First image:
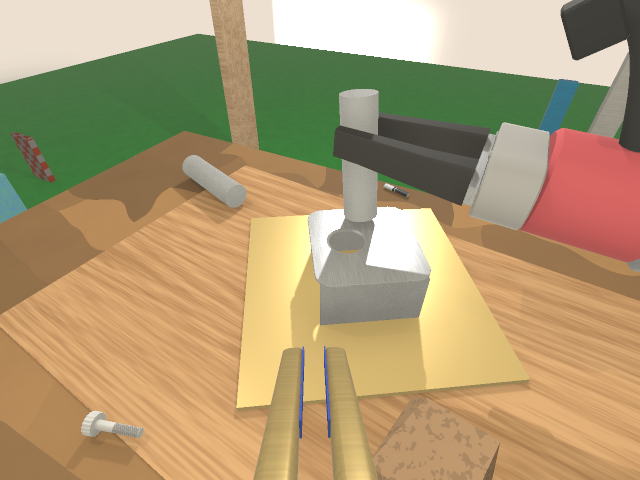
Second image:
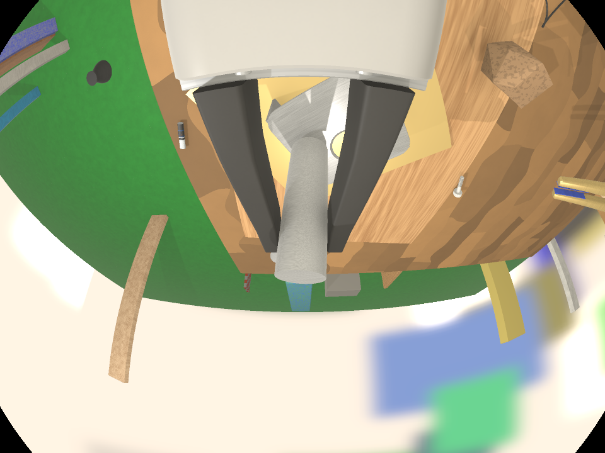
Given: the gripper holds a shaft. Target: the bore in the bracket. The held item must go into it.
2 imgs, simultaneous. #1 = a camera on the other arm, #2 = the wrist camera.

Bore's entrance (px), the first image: (346, 240)
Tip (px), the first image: (360, 213)
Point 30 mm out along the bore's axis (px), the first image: (348, 211)
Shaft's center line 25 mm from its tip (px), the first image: (360, 188)
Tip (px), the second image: (309, 151)
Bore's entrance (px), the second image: (350, 146)
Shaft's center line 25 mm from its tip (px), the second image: (307, 173)
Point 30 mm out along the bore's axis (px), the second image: (356, 168)
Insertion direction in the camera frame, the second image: [0.00, -0.82, 0.57]
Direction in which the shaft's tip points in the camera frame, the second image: [0.07, -0.88, 0.46]
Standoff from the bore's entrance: 5.5 mm
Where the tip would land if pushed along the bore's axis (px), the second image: (309, 147)
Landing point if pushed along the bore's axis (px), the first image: (359, 218)
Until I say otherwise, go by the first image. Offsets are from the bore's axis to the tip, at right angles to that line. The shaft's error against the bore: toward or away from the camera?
Away
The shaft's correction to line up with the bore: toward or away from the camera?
Toward
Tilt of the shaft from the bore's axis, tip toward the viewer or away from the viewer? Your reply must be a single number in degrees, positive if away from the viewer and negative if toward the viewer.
-6
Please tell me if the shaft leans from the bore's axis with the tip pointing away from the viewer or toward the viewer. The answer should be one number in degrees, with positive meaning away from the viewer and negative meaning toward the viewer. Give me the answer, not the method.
-6
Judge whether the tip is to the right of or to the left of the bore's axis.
Right
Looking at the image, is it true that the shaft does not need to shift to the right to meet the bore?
Yes
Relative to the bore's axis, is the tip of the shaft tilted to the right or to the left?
Right
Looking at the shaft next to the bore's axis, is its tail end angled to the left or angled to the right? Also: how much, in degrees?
5° left
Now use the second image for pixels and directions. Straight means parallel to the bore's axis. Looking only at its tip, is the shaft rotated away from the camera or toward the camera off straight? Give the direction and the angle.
Toward the camera, 6°
